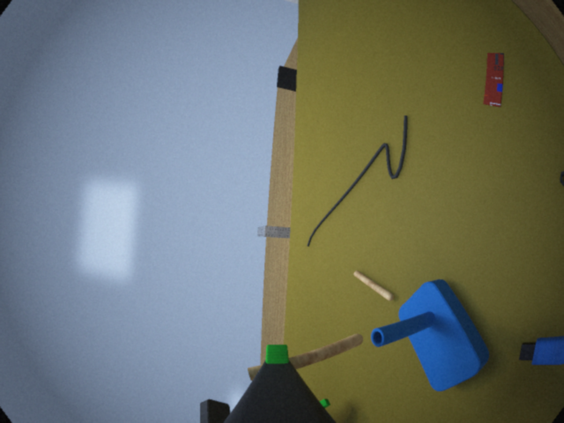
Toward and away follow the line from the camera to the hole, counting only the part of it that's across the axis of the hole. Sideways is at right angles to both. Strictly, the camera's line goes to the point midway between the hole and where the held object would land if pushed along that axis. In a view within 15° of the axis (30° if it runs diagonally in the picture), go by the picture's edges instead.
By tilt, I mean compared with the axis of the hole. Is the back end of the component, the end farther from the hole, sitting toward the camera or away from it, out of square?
Away from it

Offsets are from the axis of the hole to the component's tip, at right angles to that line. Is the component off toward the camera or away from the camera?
away from the camera

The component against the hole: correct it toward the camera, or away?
toward the camera

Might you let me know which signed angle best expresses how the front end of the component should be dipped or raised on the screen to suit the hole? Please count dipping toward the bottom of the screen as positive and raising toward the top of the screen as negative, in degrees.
+10.2°

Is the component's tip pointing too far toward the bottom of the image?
No

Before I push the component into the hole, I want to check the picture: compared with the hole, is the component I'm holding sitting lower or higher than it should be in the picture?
higher

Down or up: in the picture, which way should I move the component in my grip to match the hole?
down

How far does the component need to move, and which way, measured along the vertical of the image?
3 mm toward the bottom
